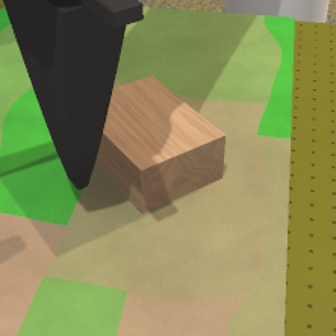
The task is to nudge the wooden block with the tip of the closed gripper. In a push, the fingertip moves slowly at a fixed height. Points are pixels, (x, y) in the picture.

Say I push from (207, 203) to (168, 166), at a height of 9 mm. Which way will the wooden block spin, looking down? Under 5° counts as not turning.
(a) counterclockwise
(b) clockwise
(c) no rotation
c
